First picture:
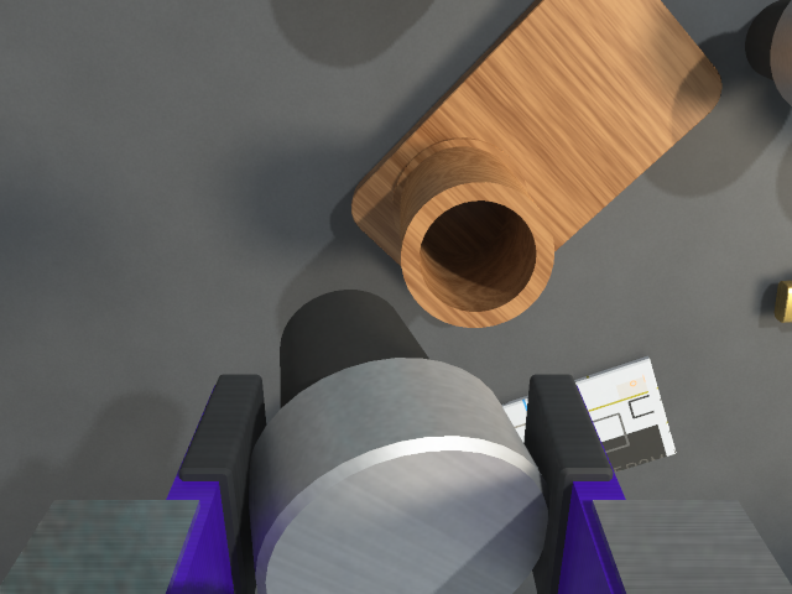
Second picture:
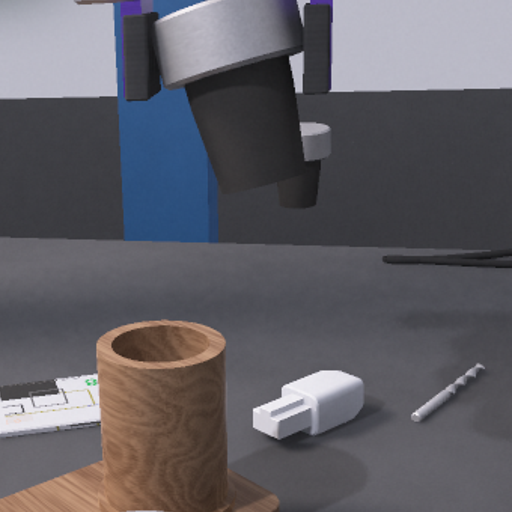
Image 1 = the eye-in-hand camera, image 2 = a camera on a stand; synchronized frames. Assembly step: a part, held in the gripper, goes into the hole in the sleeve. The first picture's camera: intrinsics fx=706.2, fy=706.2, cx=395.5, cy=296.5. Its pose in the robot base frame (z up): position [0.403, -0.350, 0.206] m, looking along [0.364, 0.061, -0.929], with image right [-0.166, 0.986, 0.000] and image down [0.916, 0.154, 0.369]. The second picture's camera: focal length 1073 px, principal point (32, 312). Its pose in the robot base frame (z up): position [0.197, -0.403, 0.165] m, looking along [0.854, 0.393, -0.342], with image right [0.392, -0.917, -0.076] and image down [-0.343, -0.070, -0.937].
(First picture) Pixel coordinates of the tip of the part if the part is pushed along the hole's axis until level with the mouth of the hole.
(356, 261)
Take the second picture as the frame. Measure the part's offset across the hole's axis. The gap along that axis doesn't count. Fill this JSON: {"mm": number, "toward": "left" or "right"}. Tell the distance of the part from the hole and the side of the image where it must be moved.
{"mm": 26.7, "toward": "left"}
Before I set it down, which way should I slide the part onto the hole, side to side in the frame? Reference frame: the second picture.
Left
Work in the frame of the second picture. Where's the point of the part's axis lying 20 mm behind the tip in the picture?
(243, 102)
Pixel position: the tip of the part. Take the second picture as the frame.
(263, 183)
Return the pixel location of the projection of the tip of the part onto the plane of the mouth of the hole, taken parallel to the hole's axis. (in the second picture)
(264, 344)
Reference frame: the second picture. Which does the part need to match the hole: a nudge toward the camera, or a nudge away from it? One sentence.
It needs a nudge away from the camera.
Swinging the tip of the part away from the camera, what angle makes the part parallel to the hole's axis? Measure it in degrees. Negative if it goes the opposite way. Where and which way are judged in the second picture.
10.9
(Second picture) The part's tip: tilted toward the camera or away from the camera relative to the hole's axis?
toward
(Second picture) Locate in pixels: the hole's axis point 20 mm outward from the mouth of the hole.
(157, 271)
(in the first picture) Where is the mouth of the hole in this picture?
(477, 257)
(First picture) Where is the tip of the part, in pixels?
(343, 343)
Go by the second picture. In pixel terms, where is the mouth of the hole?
(160, 343)
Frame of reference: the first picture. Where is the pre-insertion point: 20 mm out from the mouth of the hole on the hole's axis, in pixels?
(488, 290)
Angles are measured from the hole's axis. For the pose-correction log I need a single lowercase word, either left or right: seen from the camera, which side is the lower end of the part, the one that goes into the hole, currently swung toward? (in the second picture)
right
